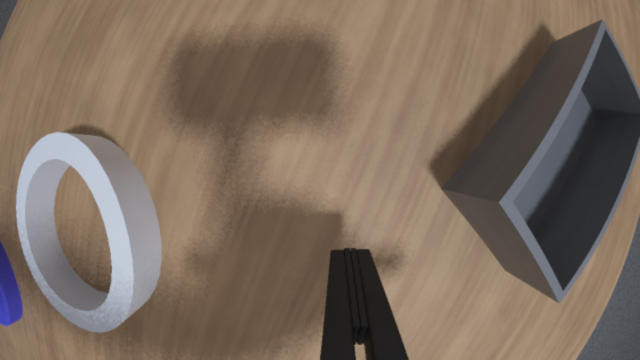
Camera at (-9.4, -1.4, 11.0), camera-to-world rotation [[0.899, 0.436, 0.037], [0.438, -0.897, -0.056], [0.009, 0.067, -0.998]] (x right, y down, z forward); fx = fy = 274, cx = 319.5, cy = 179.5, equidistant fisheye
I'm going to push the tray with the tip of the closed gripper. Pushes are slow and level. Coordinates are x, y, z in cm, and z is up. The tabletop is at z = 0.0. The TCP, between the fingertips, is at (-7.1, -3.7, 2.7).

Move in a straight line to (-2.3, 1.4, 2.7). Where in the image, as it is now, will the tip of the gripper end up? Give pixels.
(519, 179)

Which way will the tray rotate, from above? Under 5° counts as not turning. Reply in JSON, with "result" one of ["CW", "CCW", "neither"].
{"result": "neither"}
